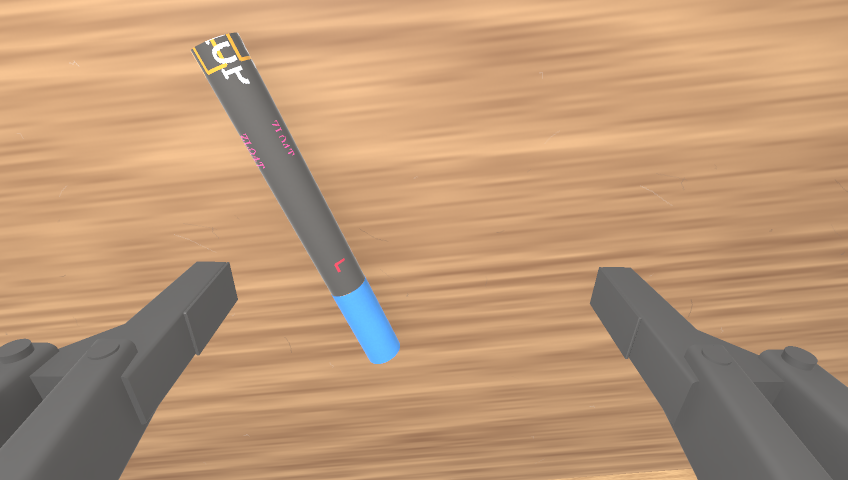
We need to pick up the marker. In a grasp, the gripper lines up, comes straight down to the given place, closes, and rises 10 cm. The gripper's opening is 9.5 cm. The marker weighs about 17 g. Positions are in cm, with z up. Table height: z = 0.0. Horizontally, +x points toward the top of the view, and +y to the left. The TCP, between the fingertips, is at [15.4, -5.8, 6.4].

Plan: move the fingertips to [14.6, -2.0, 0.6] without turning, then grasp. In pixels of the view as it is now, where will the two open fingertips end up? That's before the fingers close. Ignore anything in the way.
[203, 218] and [440, 222]

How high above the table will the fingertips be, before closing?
0.6 cm

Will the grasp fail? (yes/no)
no
